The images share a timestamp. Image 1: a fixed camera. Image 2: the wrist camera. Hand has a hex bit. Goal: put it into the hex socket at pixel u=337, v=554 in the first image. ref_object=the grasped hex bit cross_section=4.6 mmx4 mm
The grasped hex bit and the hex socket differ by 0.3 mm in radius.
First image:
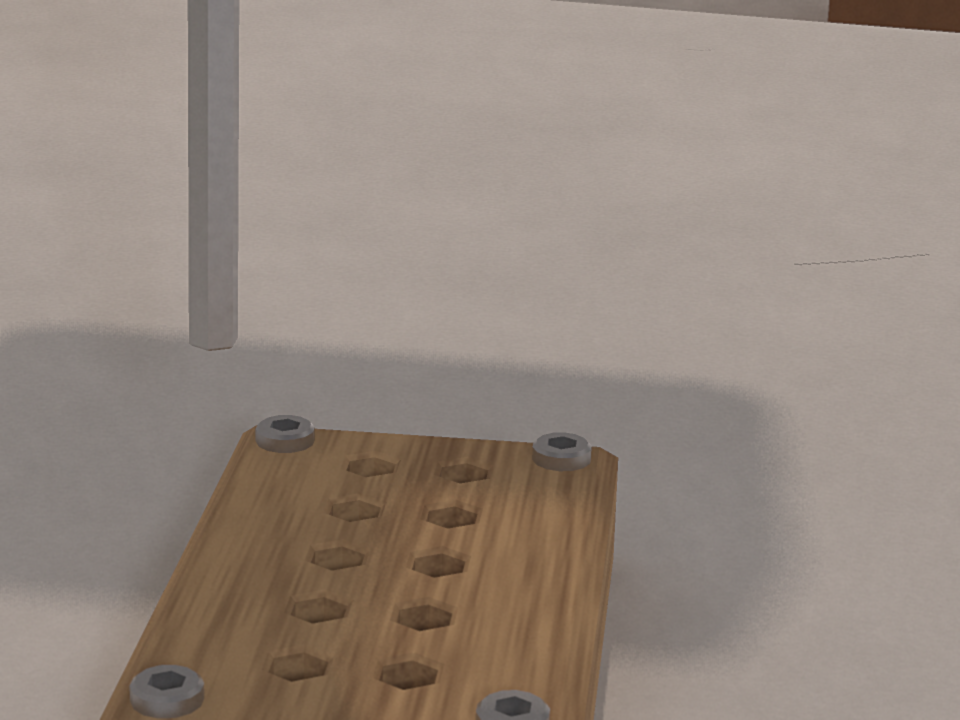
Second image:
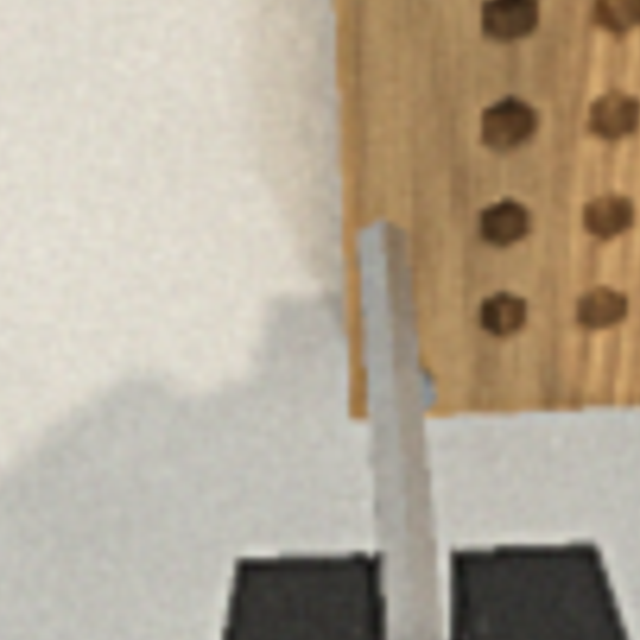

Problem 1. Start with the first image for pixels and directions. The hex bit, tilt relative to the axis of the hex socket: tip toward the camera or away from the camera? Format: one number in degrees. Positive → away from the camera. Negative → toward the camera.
-1

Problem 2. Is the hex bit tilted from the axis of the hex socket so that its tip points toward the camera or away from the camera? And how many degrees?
Toward, 1°

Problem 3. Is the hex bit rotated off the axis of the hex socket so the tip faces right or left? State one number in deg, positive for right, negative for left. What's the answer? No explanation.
-1

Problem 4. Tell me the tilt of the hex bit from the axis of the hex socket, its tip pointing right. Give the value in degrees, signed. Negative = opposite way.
-1

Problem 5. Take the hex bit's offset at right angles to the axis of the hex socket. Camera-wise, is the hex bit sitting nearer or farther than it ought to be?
farther

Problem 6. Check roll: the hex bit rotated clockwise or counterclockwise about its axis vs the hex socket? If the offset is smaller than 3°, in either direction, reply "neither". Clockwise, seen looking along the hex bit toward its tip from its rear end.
neither
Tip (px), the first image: (213, 343)
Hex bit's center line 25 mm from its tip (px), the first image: (213, 70)
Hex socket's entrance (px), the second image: (508, 124)
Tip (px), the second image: (382, 241)
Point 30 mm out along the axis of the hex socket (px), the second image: (533, 329)
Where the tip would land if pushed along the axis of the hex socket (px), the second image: (376, 115)
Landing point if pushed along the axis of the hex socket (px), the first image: (217, 538)

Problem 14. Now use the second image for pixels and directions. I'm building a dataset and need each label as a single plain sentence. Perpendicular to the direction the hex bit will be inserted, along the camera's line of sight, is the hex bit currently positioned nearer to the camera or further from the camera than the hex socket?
It is positioned nearer to the camera.
